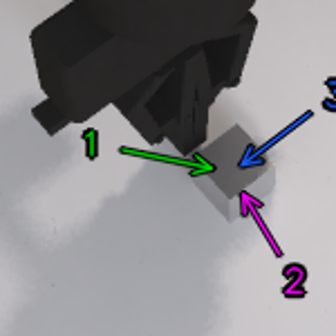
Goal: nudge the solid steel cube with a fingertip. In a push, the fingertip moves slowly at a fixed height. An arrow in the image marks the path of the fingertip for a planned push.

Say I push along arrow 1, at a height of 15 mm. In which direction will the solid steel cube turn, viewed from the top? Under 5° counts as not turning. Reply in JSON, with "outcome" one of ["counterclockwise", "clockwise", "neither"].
{"outcome": "counterclockwise"}
